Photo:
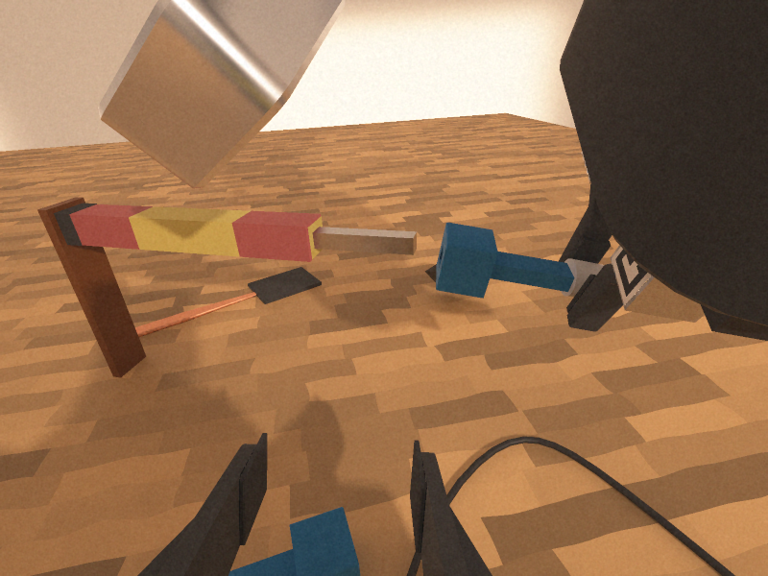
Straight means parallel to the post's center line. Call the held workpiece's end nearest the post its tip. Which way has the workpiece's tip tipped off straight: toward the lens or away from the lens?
Toward the lens, by 12.3°.

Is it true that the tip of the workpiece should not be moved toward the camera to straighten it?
Yes

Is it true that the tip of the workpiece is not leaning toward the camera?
No

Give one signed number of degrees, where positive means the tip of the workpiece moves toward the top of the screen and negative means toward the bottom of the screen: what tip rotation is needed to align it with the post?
-6.2

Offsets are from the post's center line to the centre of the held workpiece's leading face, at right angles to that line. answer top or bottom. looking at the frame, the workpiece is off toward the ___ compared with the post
bottom

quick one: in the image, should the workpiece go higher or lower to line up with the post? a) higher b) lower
a
